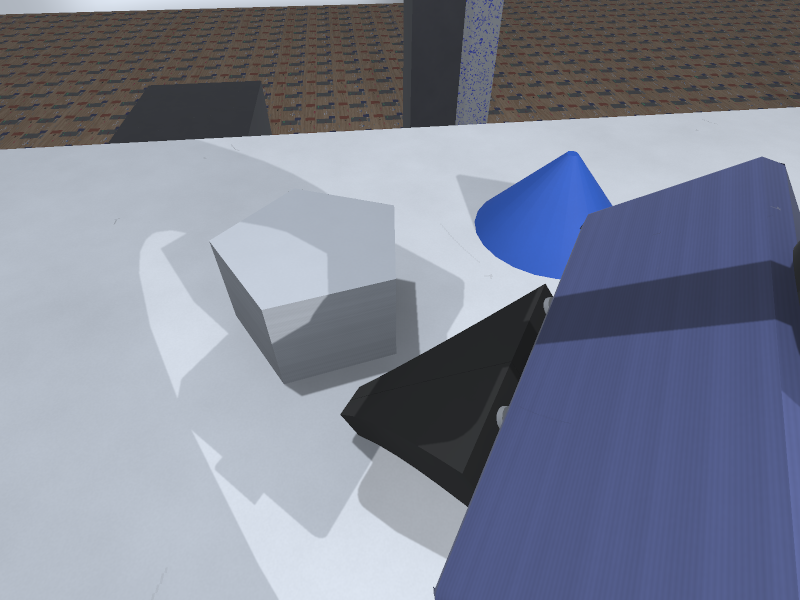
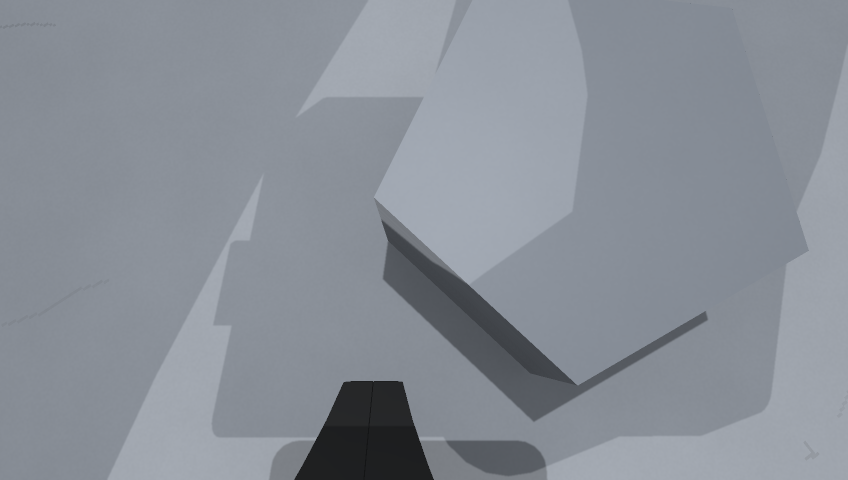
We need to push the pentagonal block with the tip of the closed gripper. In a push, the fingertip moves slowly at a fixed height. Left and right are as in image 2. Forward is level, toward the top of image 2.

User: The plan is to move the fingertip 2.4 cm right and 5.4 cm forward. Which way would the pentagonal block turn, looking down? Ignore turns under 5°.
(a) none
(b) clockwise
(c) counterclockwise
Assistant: b
